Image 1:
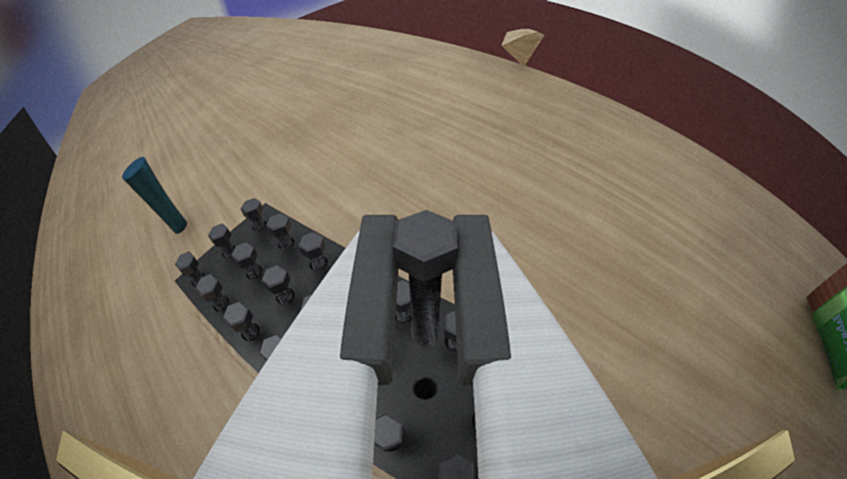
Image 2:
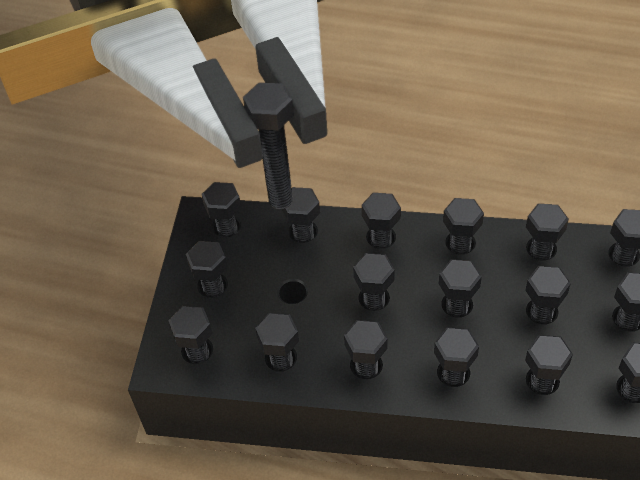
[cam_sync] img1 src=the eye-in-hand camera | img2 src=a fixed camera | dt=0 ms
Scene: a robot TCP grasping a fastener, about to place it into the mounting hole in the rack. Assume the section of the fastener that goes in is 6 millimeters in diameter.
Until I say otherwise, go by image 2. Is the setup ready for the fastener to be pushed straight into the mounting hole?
Yes. It's lined up and straight, so guide it straight in.
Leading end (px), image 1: (425, 336)
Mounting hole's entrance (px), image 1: (425, 388)
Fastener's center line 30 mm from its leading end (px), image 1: (425, 251)
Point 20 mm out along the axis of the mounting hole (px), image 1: (425, 366)
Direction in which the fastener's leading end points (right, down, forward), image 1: [0.00, 0.70, 0.72]
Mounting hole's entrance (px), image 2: (292, 291)
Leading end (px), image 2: (280, 200)
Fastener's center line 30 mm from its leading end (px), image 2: (269, 112)
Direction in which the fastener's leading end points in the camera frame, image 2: [0.05, 0.61, 0.79]
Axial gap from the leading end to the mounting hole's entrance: 38.9 mm
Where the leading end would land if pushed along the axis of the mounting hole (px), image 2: (292, 291)
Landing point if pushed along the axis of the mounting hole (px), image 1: (425, 388)
